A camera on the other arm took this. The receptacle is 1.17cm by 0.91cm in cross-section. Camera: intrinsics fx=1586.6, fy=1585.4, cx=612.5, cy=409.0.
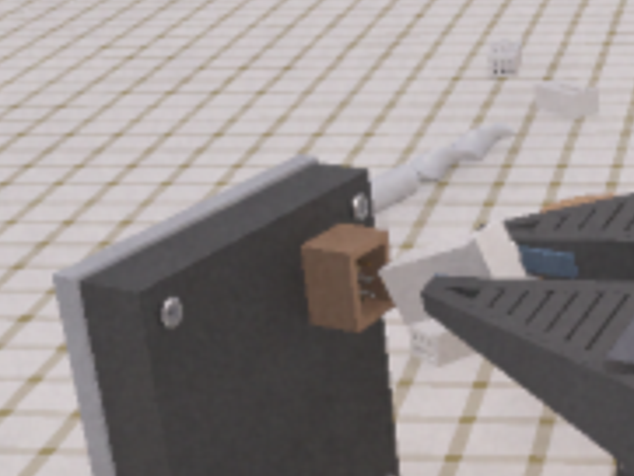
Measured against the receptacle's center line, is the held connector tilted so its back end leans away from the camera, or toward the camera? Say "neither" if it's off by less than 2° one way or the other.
toward
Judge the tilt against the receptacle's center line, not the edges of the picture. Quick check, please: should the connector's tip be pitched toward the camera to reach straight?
Yes
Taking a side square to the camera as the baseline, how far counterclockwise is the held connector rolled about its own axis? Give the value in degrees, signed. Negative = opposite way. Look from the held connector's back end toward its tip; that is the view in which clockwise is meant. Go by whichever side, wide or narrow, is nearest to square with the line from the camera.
14
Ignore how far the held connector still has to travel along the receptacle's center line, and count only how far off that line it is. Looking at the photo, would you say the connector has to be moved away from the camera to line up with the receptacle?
No
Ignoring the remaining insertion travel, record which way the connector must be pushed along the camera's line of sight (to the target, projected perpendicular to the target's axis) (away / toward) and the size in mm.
Toward, 5 mm
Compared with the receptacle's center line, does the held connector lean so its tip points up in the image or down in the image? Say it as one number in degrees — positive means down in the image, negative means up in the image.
19
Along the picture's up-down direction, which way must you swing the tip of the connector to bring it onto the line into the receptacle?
Upward
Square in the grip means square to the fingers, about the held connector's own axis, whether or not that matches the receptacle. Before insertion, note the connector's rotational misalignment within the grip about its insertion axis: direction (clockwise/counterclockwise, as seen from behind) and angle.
Clockwise, 9°
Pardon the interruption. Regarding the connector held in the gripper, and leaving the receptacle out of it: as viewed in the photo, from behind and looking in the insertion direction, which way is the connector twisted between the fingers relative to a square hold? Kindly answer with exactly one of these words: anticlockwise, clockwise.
clockwise
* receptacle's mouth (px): (373, 281)
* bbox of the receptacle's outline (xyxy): [355, 242, 390, 320]
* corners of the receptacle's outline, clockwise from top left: (355, 259), (384, 242), (390, 301), (362, 320)
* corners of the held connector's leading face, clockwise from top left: (377, 271), (403, 253), (428, 307), (404, 326)
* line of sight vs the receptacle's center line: 57°
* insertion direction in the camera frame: [-0.90, -0.17, 0.40]
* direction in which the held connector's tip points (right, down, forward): [-0.82, 0.17, 0.55]
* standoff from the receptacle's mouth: 4 mm
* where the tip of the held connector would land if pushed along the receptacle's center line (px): (386, 286)
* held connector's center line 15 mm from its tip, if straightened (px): (475, 301)
